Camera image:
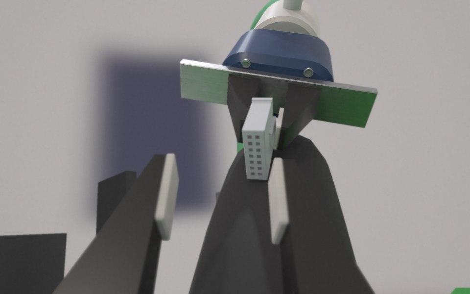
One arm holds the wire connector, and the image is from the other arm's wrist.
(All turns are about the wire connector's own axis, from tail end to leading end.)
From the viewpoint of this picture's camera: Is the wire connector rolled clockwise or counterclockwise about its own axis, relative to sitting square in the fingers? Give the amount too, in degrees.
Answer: Counterclockwise, 10°
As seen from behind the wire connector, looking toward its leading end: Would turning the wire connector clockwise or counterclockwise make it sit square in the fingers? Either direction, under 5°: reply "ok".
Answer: Counterclockwise
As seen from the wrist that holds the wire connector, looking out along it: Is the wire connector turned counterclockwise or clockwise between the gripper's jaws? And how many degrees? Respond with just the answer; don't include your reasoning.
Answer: Clockwise, 10°
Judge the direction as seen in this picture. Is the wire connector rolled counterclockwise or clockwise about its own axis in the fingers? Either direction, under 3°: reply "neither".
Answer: Counterclockwise
